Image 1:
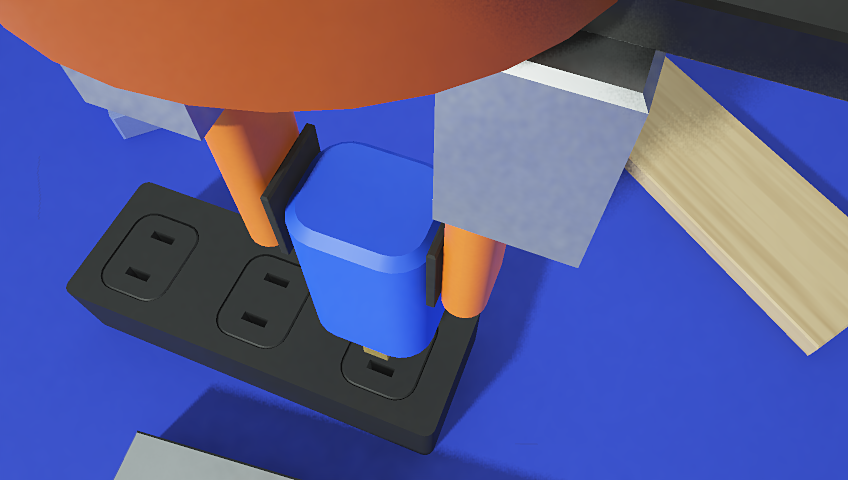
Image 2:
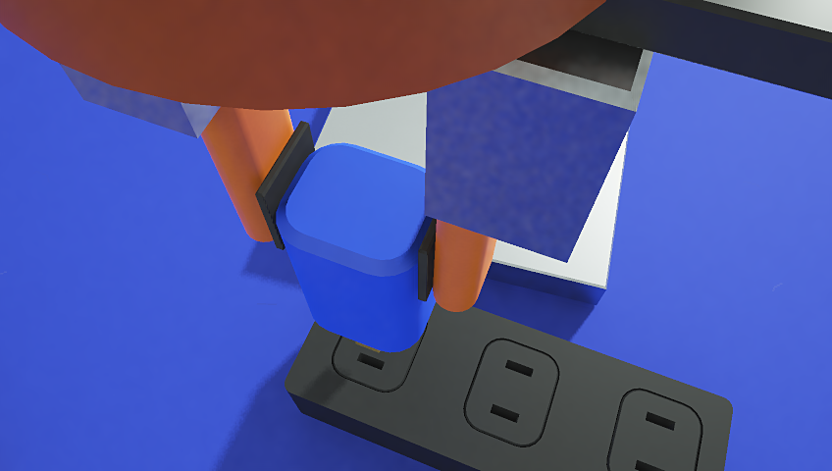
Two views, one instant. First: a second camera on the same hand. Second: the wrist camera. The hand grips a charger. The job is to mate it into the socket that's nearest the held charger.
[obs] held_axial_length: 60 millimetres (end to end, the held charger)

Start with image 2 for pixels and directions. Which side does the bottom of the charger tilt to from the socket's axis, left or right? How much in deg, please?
0°

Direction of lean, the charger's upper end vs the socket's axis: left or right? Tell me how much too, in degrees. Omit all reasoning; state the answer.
0°
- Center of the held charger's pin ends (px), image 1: (387, 331)
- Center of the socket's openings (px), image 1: (390, 346)
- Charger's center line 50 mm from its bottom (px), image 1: (374, 226)
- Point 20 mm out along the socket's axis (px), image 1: (386, 317)
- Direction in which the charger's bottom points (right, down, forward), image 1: [0.00, 0.51, 0.86]
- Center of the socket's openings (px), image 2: (380, 340)
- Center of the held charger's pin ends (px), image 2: (378, 323)
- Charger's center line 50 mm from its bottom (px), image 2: (364, 227)
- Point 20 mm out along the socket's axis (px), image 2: (376, 311)
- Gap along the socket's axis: 11 mm
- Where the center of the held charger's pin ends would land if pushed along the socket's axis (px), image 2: (380, 339)
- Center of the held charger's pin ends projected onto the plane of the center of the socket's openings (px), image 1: (389, 347)

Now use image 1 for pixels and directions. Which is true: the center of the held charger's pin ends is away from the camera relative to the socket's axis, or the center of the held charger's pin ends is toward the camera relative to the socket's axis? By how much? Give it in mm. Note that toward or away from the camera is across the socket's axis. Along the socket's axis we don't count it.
0 mm

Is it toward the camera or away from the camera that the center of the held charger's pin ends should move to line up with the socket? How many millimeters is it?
0 mm
